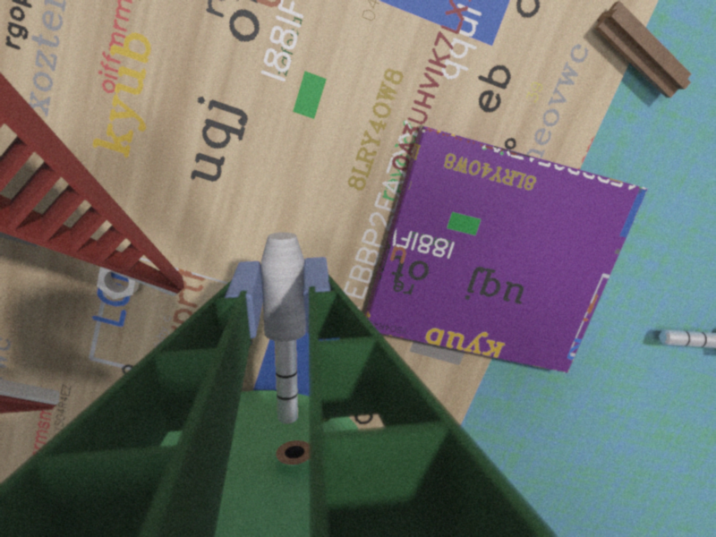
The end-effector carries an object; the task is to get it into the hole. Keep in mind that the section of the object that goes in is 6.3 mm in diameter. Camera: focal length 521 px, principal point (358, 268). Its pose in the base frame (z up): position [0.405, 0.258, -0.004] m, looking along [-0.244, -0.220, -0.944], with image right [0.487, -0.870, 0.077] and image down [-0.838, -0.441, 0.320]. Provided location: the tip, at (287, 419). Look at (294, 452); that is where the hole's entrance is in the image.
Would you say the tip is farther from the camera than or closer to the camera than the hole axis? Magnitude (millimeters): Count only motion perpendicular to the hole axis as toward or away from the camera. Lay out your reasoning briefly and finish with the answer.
Tip at (287, 419), hole at (294, 452)
Gap along the axis ≈ 13.8 mm
Pushed straight in, it lands at (290, 456)
Its miss has a component of 3.9 px closer to the camera
Scale that way ≈ 2.02 px/mm
Offset = 3.9 / 2.02 = 1.9 mm
Answer: 1.9 mm closer
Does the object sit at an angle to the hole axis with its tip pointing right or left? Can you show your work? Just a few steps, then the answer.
Tip at (287, 419)
50 mm back along its center line: (283, 267)
If it were straight, that would be at (277, 267)
The difference has a component of 5.5 px right
At about 3.6 px/mm, that's 5.5 / 3.6 = 1.5 mm
Its back end leans asin(1.5 / 50) = 2° that way, so its tip points left
Answer: left
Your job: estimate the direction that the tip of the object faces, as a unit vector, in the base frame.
[-0.88, -0.47, 0.00]
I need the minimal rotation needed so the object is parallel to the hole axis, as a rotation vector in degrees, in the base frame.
[0, 0, 2]
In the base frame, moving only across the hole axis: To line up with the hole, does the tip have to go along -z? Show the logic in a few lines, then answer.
Move right ≈ 1.5 mm, along [0.50, -0.86, -0.08]
Move farther from the camera ≈ 1.9 mm, along [-0.04, 0.07, -1.00]
z: 1.5 × -0.08 + 1.9 × -1.0 = -2.0 mm
Answer: yes
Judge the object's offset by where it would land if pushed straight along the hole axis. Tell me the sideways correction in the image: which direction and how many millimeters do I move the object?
Right, 1.5 mm
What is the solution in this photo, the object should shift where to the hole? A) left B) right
B
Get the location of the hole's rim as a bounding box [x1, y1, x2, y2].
[284, 445, 304, 458]
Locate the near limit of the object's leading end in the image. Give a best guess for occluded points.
(288, 424)
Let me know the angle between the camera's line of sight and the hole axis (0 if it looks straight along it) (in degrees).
52
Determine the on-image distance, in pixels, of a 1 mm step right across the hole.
3.1
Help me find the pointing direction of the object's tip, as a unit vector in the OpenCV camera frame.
[-0.02, 0.95, 0.32]
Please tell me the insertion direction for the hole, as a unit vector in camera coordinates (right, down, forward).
[0.01, 0.95, 0.32]
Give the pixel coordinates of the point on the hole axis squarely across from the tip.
(292, 415)
